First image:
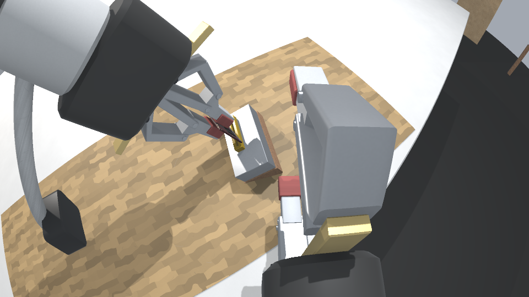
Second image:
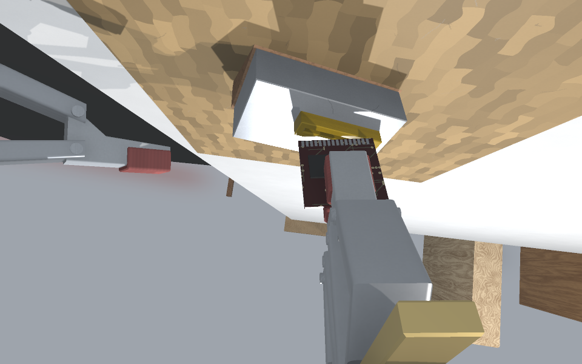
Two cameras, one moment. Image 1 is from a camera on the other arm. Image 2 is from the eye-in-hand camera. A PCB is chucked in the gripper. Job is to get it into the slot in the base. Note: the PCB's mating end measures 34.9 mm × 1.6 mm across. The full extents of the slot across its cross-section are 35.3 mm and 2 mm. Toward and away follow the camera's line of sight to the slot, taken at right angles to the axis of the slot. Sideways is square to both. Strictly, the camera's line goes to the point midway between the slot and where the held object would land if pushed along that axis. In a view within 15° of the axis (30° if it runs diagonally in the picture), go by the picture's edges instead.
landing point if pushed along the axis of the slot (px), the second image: (335, 138)
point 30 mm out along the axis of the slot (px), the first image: (217, 119)
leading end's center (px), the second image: (335, 140)
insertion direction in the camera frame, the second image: [-0.04, -0.83, 0.56]
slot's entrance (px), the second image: (339, 138)
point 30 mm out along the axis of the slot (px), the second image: (347, 192)
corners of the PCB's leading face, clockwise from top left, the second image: (298, 140), (372, 137), (372, 140), (298, 142)
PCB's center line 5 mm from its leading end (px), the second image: (336, 148)
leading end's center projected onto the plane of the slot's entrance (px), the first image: (234, 133)
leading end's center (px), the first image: (233, 132)
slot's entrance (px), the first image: (233, 131)
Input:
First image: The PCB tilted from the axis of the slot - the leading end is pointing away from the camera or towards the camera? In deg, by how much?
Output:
1° towards
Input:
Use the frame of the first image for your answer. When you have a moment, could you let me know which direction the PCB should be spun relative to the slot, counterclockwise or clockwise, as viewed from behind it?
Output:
Clockwise
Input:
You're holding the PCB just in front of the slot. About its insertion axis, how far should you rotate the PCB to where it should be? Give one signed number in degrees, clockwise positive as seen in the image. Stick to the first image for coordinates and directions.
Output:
+21°
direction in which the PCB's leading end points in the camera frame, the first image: [0.47, 0.32, 0.82]
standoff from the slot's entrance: 1.4 mm
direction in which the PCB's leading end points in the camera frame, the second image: [-0.06, -0.80, 0.60]
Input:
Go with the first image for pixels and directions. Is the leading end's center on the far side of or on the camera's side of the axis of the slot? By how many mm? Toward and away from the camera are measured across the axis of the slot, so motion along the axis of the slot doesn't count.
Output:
1.9 mm to the camera's side
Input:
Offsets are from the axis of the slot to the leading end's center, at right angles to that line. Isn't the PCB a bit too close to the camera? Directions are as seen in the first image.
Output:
Yes
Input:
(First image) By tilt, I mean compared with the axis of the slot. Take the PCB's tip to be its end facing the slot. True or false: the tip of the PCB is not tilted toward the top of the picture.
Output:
False
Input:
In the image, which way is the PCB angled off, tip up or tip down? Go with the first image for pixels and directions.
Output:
Tip up
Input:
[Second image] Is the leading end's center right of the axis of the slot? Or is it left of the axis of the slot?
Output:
left
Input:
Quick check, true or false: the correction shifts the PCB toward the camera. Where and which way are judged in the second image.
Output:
False
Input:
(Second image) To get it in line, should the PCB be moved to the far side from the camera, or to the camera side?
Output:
To the far side from the camera, 1.1 mm.
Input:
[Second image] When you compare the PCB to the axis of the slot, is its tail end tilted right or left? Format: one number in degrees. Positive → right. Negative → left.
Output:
1
